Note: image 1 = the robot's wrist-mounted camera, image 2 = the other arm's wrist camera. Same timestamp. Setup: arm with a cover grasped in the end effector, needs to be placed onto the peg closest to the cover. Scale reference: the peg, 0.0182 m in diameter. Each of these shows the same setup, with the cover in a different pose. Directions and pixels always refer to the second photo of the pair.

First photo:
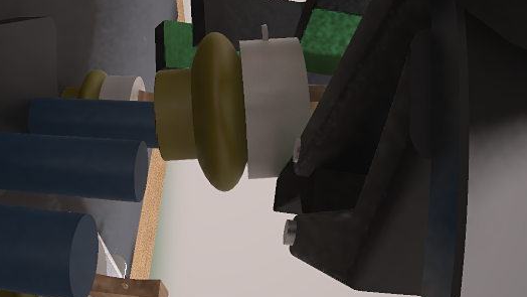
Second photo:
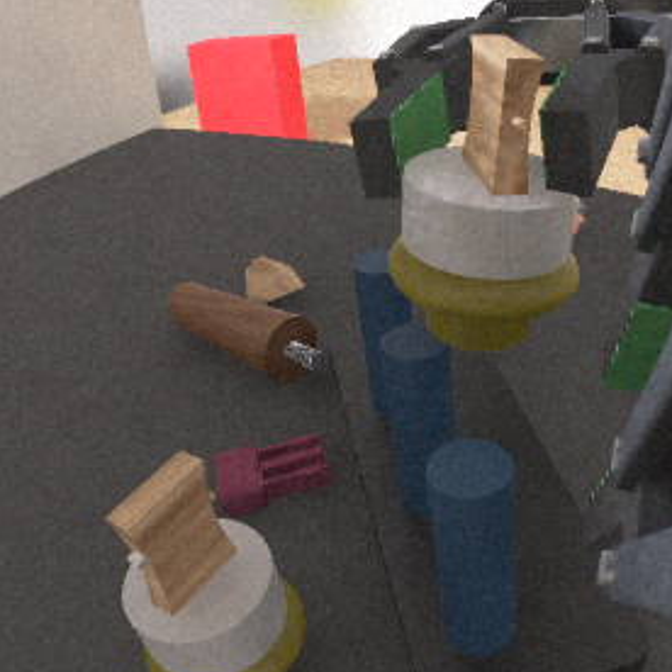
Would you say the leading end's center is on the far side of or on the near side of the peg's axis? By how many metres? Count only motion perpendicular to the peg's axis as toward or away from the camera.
Near side, 0.0017 m

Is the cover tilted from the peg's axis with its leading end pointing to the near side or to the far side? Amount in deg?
Far side, 2.6°

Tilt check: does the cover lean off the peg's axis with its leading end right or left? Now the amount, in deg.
Left, 6.6°
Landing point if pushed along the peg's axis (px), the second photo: x=478, y=339
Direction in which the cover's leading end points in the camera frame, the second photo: [-0.09, 0.73, 0.68]

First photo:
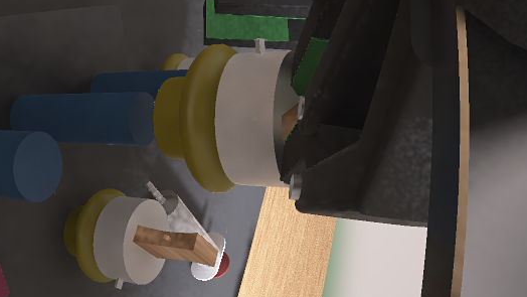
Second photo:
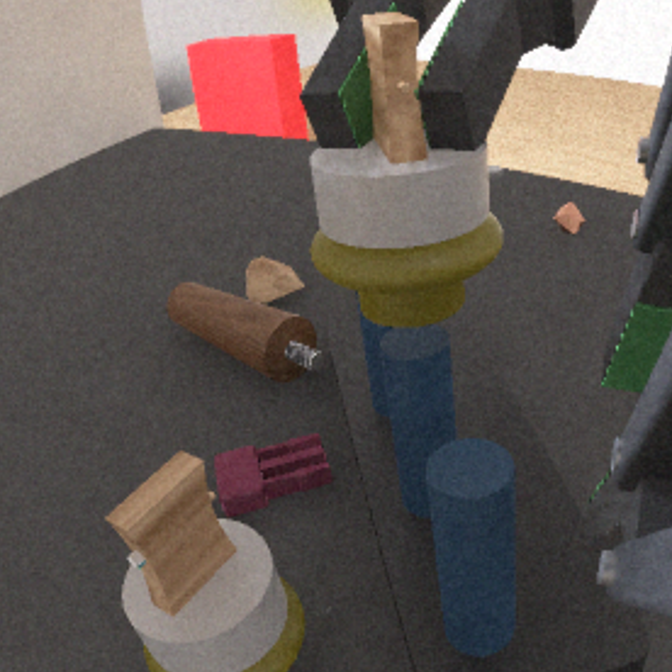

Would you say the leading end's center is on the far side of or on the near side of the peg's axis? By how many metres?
Far side, 0.0001 m

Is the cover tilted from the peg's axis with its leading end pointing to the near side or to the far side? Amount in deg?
0.0°

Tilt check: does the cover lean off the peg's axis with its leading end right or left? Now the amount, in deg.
0.0°
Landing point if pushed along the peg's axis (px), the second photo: x=416, y=340
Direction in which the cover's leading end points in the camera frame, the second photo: [0.03, 0.76, 0.65]

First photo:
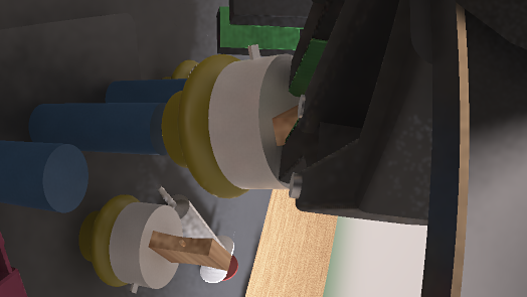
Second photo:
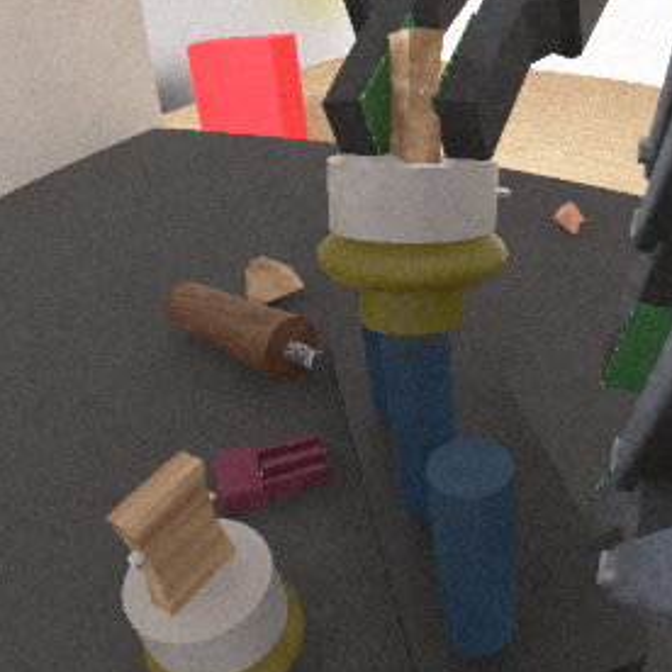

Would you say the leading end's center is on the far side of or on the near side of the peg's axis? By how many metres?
Near side, 0.0019 m

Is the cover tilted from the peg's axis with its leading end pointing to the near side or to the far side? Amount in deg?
Near side, 10.5°

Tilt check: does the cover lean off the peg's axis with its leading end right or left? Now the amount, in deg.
Left, 5.2°
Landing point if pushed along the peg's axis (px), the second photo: x=414, y=344
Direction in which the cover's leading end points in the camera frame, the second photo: [-0.04, 0.87, 0.50]

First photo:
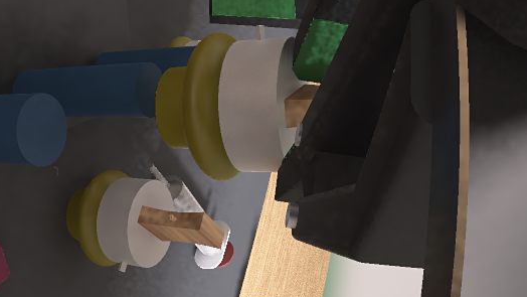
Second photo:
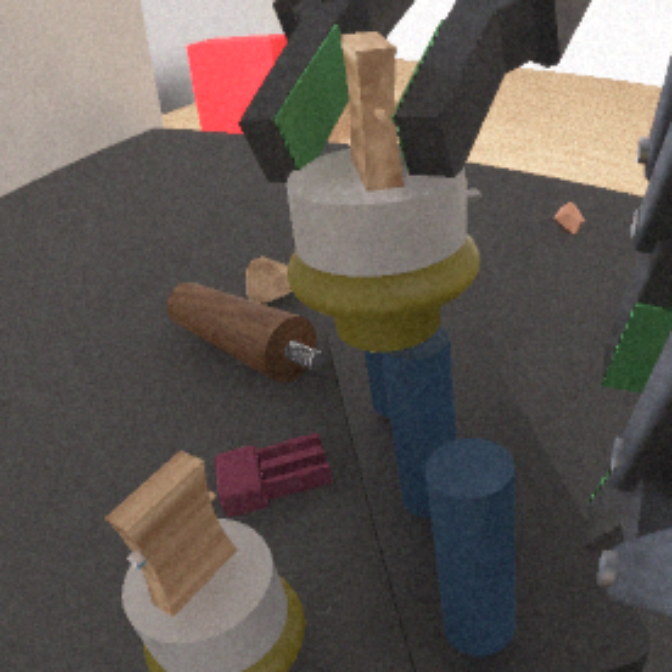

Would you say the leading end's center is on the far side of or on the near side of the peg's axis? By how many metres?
Near side, 0.0024 m

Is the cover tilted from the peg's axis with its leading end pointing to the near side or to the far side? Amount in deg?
Far side, 1.3°

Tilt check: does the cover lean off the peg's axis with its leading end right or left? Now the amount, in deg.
Left, 1.4°
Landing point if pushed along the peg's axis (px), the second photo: x=391, y=348
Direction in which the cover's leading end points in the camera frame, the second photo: [0.00, 0.75, 0.67]

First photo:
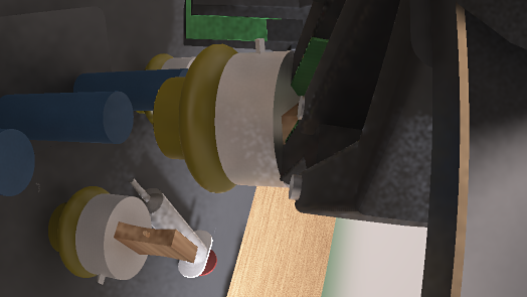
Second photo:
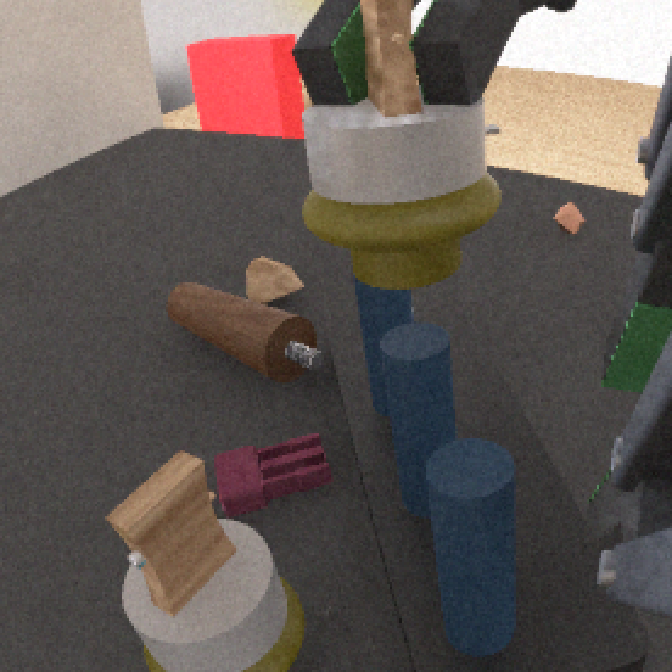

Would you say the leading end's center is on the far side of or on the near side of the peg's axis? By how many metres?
0.0000 m

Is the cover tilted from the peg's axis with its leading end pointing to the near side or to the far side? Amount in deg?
0.0°

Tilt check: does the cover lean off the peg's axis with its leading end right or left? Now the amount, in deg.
0.0°
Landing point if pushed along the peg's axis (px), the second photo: x=414, y=340
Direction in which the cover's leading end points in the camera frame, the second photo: [0.03, 0.76, 0.65]

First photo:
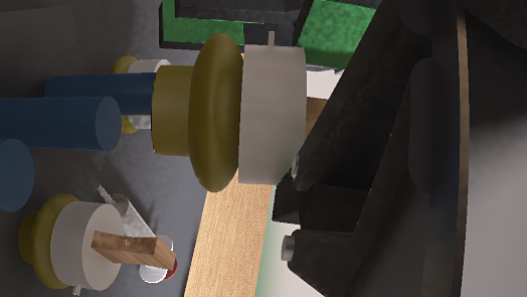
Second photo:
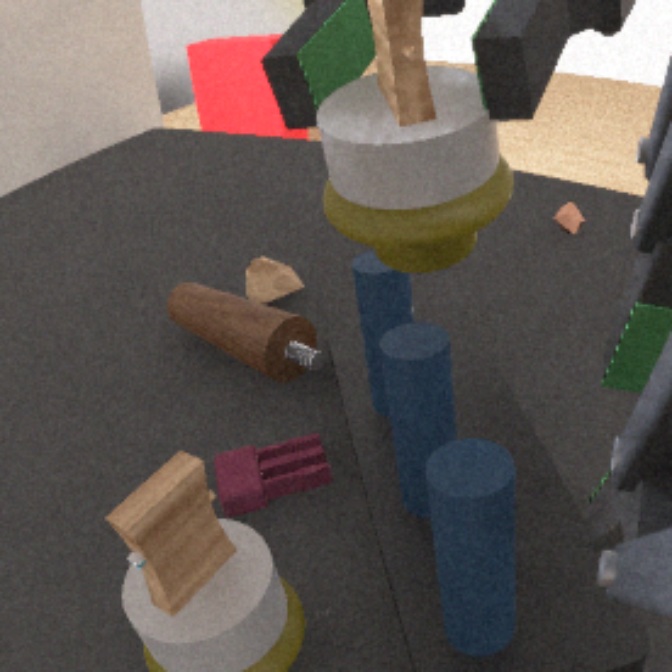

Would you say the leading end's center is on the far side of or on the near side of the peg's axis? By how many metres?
Far side, 0.0107 m

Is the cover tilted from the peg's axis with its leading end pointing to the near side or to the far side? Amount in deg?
Far side, 12.7°

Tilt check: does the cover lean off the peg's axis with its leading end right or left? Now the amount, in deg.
Right, 3.1°
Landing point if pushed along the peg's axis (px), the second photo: x=431, y=318
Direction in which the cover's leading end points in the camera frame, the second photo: [0.06, 0.59, 0.80]
